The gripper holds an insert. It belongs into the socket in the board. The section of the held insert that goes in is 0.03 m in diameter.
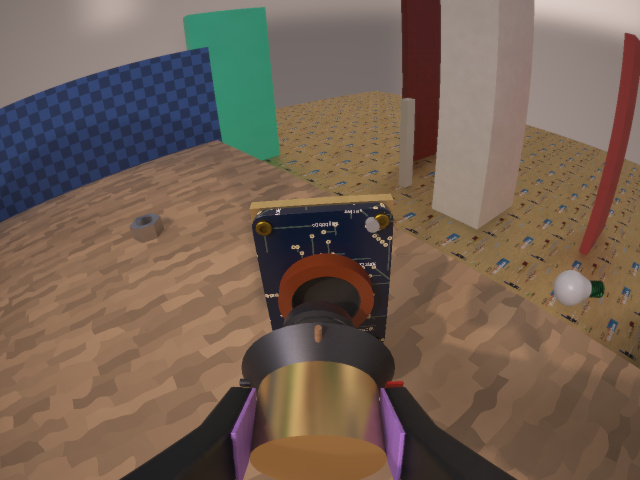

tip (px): (318, 325)
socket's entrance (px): (326, 303)
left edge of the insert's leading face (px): (285, 326)
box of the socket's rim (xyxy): [293, 278, 358, 326]
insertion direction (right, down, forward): [-0.02, -0.56, 0.83]
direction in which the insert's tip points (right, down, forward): [0.00, -0.55, 0.84]
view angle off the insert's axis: 45°
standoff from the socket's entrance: 12.9 mm
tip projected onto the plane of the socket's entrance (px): (317, 305)
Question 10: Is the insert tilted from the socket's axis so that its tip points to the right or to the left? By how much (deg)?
1° right
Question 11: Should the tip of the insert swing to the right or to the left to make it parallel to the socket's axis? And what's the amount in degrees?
1° left
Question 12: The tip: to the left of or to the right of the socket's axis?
left
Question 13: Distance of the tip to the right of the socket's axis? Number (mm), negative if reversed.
-3.8
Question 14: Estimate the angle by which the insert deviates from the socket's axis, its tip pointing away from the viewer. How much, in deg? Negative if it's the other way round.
1
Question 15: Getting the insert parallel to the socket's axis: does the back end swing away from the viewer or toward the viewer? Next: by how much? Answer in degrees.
1° away
